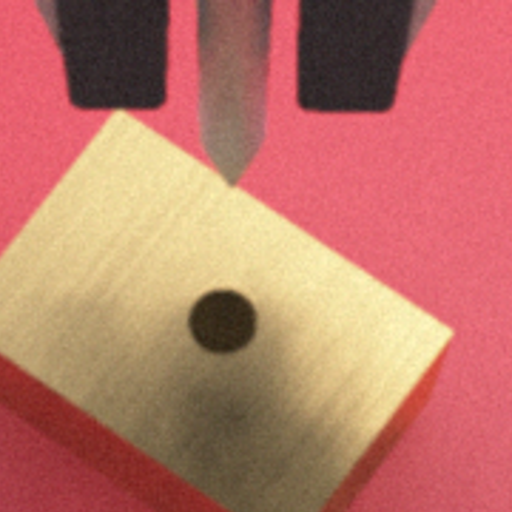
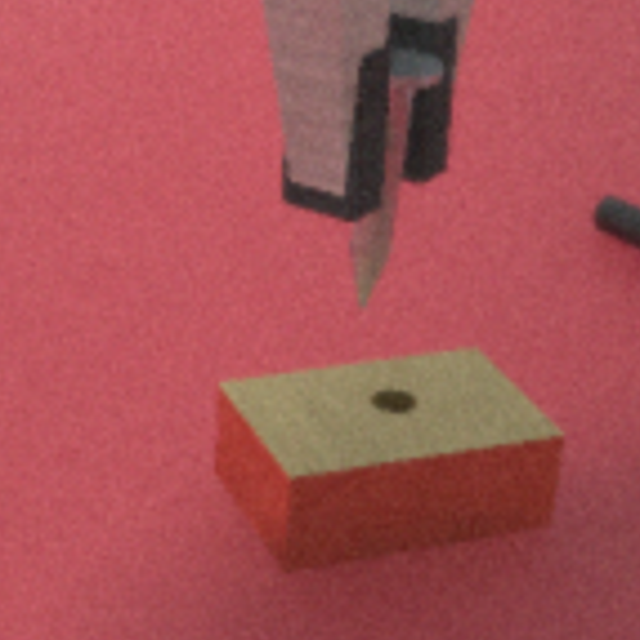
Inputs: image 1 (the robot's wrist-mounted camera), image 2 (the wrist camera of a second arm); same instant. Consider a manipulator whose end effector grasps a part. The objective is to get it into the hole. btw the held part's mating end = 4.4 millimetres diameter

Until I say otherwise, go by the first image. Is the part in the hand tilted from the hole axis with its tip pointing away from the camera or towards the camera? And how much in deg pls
away, 4°
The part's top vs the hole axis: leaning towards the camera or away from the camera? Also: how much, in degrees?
towards, 4°
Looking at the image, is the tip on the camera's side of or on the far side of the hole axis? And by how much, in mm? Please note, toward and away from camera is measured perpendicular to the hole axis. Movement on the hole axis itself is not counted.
far side, 5 mm
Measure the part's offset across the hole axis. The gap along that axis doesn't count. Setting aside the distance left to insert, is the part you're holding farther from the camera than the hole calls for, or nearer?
Farther
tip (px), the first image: [231, 184]
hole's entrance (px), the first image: [222, 321]
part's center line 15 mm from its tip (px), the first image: [233, 55]
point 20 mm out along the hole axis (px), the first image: [226, 162]
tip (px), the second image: [361, 306]
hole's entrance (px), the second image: [394, 401]
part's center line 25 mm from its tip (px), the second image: [391, 89]
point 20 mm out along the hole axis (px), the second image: [408, 230]
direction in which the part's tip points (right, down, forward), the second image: [-0.04, 0.82, 0.57]
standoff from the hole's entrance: 10 mm
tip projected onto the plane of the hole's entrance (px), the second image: [356, 386]
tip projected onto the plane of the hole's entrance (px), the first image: [229, 258]
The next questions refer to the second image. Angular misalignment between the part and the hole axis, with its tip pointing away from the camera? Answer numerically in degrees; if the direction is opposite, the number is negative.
2
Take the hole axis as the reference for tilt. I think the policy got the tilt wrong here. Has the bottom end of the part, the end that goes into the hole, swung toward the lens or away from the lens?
away
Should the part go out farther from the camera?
No
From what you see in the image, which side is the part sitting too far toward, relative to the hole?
The left
